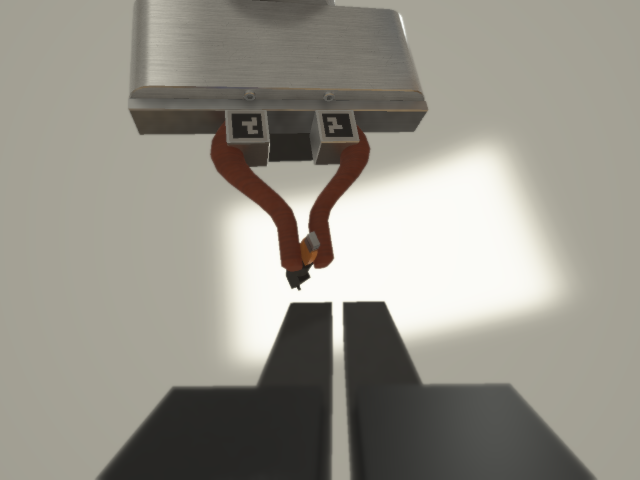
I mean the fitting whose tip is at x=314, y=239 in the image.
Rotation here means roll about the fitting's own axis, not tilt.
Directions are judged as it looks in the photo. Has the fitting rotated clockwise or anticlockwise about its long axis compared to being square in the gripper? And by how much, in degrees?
17.6° anticlockwise
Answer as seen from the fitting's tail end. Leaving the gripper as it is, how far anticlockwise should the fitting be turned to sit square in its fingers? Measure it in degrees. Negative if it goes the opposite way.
17.6
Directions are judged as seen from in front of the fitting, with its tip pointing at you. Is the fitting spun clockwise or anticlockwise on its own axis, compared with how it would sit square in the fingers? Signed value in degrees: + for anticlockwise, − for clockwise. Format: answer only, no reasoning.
17.6
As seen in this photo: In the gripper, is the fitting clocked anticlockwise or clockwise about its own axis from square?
Anticlockwise
